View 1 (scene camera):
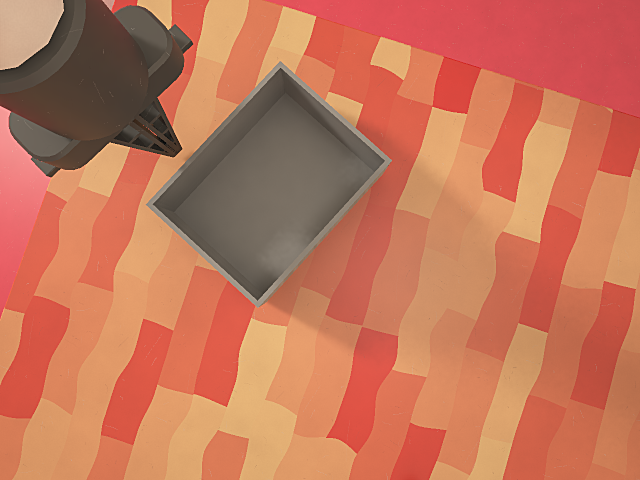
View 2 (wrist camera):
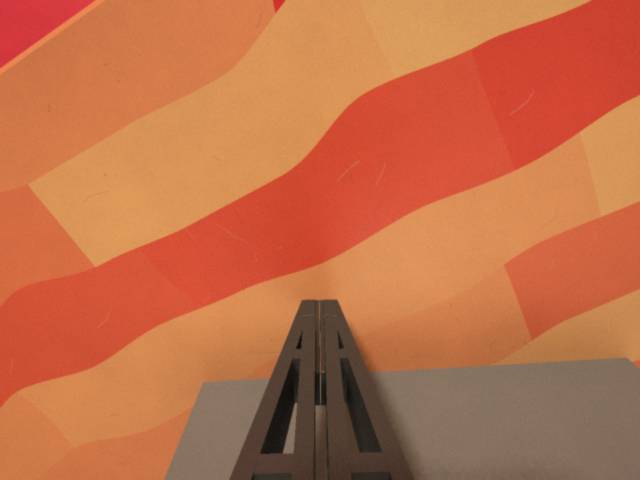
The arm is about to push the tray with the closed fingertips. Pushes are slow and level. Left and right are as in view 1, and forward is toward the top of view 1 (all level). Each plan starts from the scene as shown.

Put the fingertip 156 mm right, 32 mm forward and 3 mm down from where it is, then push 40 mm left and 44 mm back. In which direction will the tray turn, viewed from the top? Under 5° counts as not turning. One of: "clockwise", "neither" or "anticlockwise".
neither

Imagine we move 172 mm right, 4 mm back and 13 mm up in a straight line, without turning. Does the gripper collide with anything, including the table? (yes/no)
yes

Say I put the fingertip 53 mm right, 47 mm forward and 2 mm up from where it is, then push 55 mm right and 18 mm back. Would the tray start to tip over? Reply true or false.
false

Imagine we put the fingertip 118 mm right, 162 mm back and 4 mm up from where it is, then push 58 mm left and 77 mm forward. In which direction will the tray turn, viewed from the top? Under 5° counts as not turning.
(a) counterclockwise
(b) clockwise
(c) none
b

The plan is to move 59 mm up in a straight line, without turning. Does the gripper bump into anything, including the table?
No

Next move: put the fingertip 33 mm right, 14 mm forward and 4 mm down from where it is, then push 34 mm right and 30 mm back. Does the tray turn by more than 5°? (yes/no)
no

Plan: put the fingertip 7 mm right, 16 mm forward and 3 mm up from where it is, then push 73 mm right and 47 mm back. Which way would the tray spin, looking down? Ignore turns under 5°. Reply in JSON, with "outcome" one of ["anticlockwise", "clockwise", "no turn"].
{"outcome": "no turn"}

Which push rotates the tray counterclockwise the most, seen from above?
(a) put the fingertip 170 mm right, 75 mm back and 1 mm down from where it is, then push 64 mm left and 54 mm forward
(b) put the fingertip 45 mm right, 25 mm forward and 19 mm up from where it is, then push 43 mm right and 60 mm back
(a)

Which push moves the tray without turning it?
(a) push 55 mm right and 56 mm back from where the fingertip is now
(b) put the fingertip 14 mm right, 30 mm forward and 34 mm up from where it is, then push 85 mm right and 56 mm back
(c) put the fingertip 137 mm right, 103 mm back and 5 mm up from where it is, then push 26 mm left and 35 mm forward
(c)

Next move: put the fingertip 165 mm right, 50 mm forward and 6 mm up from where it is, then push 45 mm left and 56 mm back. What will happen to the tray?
It slides along with almost no turn.

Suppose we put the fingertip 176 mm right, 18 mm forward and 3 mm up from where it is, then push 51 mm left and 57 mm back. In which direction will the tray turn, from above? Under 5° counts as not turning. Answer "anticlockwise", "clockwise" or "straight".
clockwise

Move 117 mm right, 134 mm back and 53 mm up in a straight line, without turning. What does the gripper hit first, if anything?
The tray

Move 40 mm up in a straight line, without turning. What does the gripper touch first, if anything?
Nothing

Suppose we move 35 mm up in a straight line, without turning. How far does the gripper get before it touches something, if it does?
All the way
